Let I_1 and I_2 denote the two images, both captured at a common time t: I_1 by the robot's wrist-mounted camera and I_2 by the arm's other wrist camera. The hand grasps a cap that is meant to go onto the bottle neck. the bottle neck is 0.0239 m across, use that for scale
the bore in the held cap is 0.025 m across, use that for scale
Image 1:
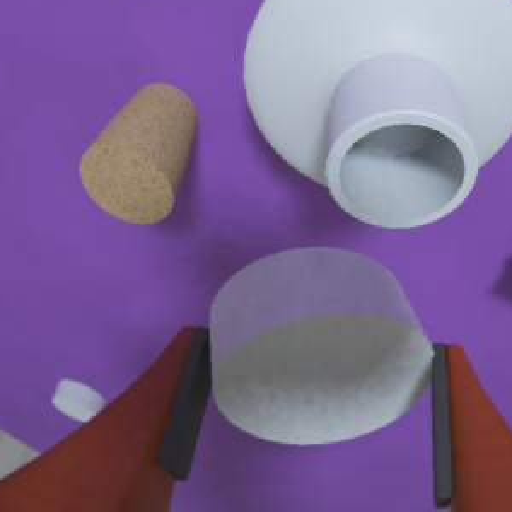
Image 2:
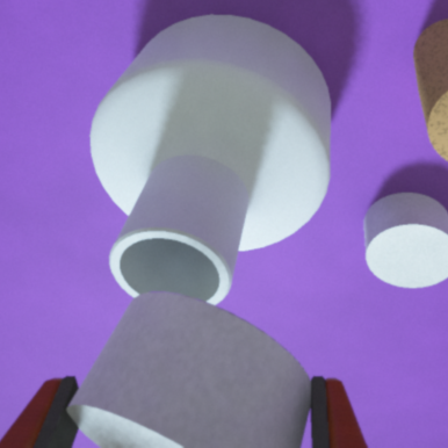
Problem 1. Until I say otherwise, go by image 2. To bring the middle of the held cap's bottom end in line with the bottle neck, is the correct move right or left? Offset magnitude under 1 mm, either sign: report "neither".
left

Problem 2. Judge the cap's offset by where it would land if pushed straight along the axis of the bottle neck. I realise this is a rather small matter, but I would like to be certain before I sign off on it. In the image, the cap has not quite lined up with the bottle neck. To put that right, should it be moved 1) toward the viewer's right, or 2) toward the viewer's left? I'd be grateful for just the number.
2

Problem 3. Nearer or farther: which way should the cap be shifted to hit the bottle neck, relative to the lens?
Farther

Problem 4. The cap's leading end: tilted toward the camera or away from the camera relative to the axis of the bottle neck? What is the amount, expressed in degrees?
toward, 11.3°

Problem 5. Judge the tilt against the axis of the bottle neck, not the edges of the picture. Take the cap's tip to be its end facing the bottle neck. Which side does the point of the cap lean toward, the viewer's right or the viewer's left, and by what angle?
The viewer's right, 11.0°

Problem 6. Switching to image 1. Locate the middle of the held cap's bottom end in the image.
x=309, y=320

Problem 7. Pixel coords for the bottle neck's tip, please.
x=402, y=176

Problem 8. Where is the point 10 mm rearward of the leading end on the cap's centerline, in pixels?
x=323, y=372

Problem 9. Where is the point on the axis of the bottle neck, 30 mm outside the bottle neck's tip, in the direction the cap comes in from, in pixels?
x=424, y=337

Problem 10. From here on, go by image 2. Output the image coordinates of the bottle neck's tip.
x=169, y=274

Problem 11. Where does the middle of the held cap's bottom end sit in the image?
x=217, y=350

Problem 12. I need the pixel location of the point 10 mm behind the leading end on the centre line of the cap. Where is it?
x=181, y=440

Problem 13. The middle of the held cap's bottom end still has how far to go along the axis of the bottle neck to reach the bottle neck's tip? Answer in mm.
19 mm

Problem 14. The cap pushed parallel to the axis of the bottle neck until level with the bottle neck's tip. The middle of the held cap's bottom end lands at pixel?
x=242, y=237

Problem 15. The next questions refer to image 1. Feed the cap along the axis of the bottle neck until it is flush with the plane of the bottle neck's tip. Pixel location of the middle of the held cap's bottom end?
x=315, y=231
